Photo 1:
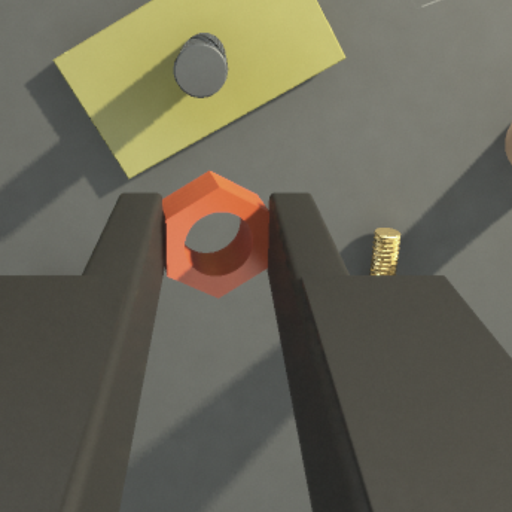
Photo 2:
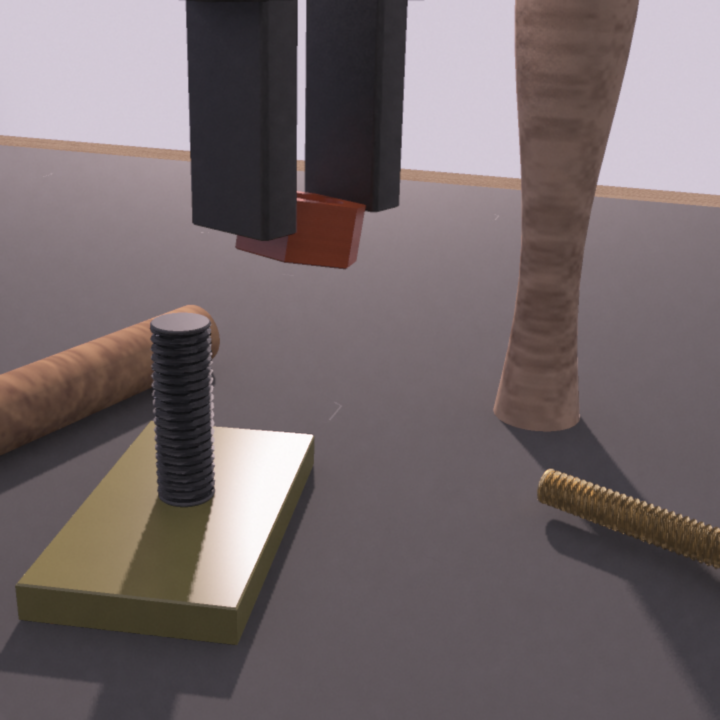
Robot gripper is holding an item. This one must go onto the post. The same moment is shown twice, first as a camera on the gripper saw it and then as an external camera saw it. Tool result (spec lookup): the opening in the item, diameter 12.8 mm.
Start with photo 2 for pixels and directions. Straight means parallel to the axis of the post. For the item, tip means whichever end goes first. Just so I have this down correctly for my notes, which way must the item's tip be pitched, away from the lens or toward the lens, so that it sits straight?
Away

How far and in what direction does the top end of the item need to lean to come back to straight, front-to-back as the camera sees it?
7° toward the camera

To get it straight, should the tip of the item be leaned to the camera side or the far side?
Lean it 7° to the far side.

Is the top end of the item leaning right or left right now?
Right

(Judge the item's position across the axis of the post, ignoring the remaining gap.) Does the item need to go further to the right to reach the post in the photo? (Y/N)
N

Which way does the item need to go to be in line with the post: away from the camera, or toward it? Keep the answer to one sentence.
It needs to go away from the camera.

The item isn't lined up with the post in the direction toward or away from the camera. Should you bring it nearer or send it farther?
Farther

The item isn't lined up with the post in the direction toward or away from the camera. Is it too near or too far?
Too near
